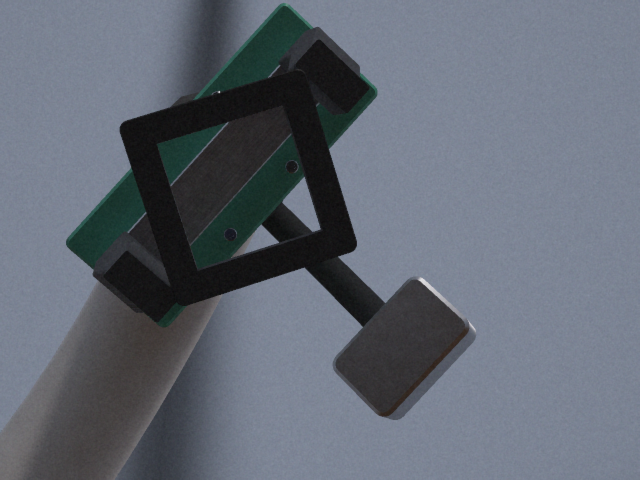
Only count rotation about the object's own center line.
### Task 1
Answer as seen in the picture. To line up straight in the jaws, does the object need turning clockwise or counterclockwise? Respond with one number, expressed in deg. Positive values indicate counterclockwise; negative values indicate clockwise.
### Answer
30
